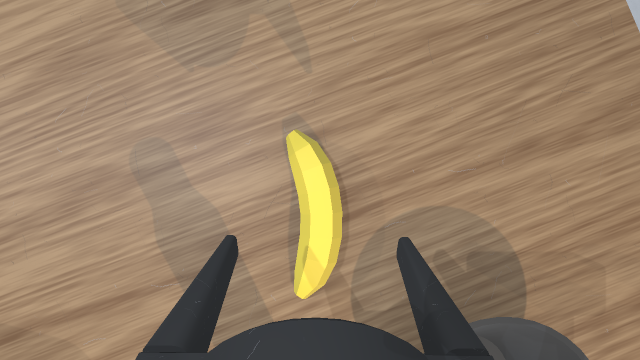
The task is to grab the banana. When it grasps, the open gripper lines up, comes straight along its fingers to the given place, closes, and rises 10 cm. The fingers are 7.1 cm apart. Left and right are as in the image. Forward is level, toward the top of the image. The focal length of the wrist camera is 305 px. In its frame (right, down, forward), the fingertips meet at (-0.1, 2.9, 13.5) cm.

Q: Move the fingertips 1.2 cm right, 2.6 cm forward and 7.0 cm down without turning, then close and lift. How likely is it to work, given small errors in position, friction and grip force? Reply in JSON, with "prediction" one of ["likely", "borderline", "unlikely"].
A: {"prediction": "borderline"}
